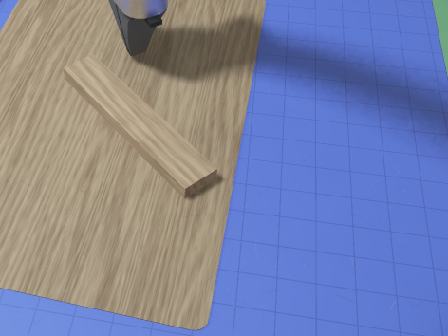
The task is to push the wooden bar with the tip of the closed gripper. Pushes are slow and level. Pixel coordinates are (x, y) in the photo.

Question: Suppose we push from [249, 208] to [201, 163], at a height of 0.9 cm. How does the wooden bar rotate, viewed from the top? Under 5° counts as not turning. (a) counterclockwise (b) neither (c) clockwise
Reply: b
